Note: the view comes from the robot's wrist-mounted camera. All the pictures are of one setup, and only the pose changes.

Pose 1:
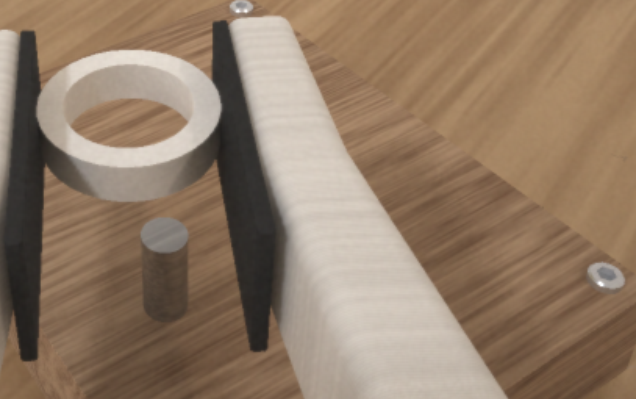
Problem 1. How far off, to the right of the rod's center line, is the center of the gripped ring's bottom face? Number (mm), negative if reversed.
-5

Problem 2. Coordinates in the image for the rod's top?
[164, 234]

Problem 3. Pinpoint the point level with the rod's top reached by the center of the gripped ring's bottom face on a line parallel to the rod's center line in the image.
[133, 241]

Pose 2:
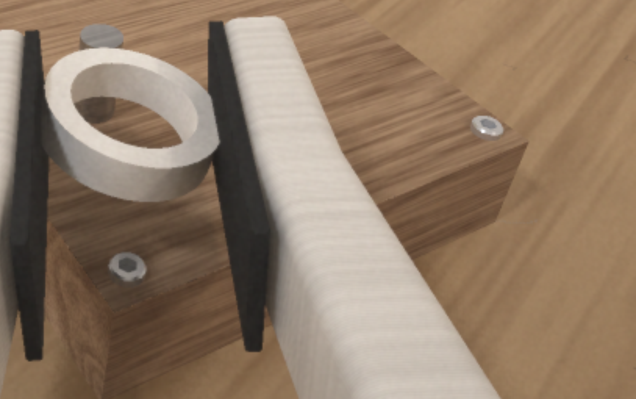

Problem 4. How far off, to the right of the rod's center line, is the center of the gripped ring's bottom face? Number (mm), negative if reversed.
5

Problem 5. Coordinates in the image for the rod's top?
[101, 36]

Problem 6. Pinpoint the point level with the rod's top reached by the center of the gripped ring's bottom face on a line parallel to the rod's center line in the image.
[121, 149]

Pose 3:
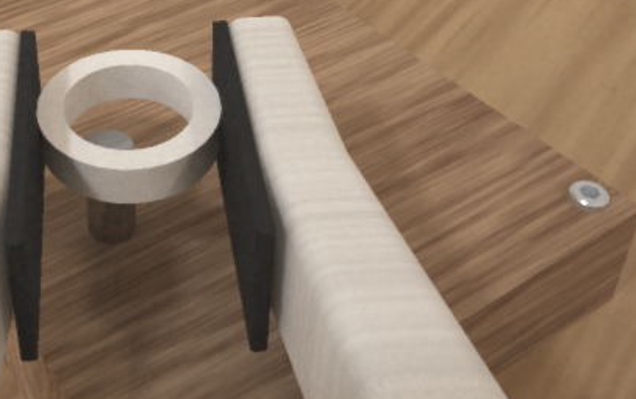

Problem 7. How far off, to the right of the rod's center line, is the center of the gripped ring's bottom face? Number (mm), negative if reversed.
3

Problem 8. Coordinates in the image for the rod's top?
[107, 146]

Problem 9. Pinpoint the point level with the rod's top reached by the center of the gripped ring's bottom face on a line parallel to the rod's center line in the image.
[129, 140]

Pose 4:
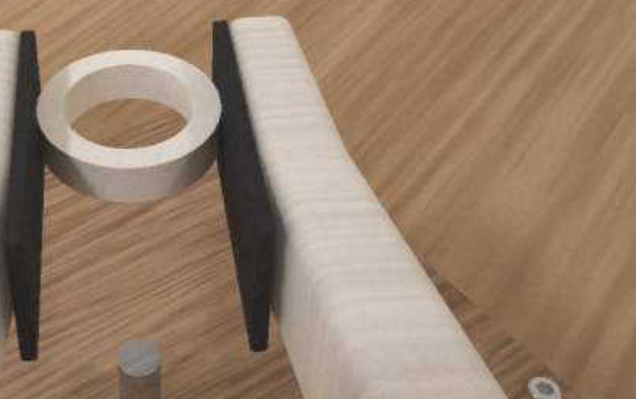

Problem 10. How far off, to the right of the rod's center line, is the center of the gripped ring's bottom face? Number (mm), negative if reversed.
0

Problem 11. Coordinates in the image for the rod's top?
[138, 357]

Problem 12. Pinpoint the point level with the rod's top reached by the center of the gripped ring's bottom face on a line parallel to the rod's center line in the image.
[138, 357]

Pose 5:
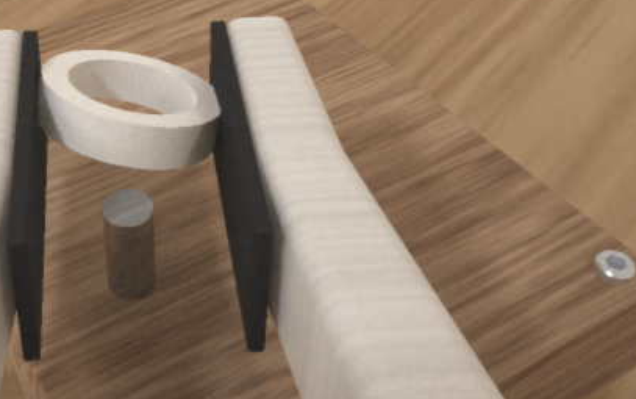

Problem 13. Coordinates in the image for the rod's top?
[127, 207]

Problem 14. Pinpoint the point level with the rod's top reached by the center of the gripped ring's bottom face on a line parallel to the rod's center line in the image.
[127, 184]

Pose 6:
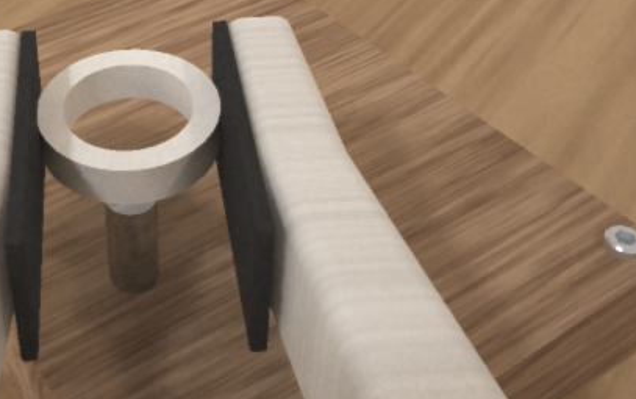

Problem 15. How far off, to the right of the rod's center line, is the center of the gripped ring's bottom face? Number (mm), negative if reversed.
0

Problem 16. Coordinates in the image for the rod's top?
[130, 195]

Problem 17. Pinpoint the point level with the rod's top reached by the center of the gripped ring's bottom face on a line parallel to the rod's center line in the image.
[131, 157]

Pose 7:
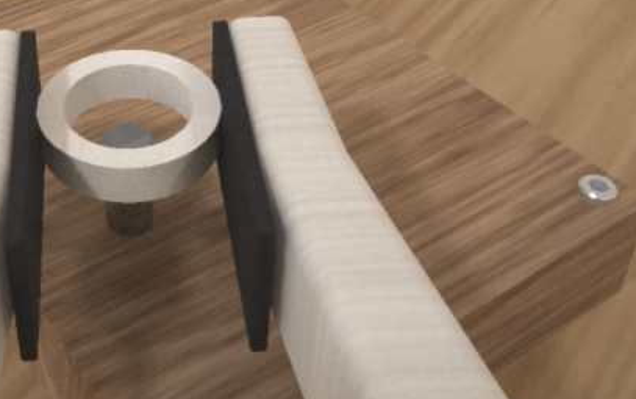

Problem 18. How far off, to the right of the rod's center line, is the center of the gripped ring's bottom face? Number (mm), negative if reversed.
0

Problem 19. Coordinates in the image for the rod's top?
[126, 140]

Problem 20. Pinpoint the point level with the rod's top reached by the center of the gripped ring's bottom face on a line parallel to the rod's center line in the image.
[130, 147]
